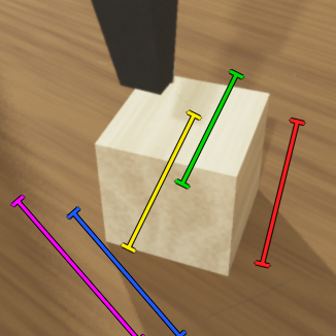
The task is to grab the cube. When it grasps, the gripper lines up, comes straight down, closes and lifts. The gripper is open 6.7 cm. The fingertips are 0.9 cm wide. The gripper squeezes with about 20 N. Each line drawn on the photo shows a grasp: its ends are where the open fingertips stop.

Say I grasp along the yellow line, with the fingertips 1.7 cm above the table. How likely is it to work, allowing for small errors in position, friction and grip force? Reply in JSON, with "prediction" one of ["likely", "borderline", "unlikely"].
{"prediction": "likely"}
